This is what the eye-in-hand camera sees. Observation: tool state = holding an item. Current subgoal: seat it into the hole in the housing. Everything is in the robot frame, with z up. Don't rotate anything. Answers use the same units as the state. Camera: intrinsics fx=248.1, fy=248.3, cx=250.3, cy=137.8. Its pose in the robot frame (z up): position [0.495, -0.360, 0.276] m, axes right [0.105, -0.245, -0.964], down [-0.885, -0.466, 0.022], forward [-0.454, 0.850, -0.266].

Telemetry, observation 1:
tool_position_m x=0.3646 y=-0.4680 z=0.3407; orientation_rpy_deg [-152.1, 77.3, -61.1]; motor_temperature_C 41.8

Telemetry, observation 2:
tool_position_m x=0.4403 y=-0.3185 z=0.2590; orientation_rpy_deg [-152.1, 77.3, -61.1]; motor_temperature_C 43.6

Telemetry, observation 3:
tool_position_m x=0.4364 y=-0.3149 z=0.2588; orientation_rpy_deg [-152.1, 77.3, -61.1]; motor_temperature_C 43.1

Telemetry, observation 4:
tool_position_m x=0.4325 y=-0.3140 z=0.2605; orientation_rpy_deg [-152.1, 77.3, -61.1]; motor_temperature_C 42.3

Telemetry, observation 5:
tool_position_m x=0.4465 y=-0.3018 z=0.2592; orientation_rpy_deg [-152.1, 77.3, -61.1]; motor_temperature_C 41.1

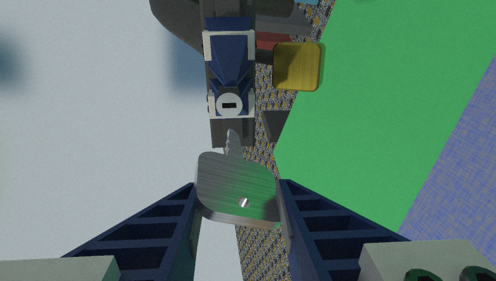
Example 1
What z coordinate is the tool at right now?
0.2592
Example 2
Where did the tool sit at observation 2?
x=0.4403 y=-0.3185 z=0.2590
